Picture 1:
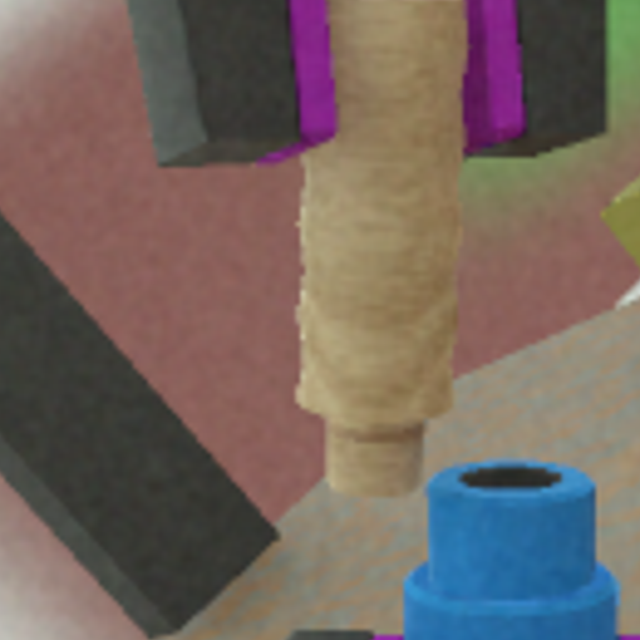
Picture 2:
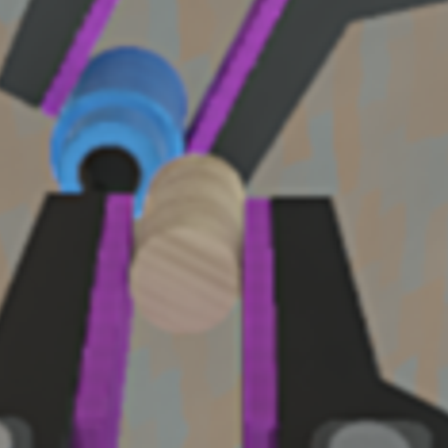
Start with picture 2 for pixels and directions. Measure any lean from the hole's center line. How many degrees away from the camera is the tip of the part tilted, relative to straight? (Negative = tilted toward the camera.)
5°
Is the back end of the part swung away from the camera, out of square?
No
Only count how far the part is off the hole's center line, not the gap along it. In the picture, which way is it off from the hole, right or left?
right
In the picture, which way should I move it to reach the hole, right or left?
left
